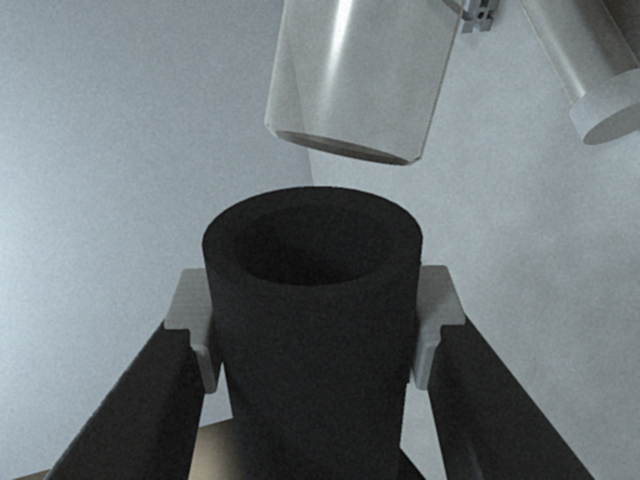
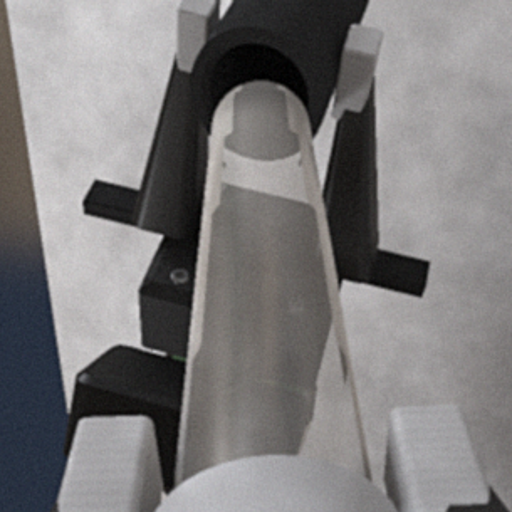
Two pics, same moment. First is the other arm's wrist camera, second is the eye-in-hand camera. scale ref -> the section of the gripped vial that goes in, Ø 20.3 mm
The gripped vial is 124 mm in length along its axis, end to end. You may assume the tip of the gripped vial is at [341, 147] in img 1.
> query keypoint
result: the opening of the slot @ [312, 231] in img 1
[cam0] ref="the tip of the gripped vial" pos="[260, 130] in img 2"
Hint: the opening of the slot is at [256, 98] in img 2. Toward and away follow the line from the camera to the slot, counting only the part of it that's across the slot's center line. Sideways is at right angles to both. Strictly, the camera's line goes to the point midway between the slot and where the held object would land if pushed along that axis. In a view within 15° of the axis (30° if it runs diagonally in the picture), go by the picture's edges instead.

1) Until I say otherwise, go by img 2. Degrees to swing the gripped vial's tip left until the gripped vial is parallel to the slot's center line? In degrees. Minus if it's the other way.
-9
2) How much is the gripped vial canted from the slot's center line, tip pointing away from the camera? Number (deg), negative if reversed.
16
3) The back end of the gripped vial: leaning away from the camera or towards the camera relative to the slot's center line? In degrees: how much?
Towards, 16 deg
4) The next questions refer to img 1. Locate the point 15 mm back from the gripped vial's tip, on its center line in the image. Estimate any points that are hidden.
[369, 20]
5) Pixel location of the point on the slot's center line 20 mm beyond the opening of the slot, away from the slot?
[307, 84]
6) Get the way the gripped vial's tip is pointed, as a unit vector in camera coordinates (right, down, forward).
[-0.21, 0.93, 0.30]
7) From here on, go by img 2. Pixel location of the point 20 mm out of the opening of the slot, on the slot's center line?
[232, 146]
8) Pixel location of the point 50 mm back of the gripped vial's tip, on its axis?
[264, 241]
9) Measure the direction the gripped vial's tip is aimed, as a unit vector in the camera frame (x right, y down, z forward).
[-0.02, -0.63, 0.78]
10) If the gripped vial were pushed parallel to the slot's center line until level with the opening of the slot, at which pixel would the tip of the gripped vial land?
[274, 101]
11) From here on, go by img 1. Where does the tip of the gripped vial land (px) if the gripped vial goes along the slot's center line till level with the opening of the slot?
[341, 229]
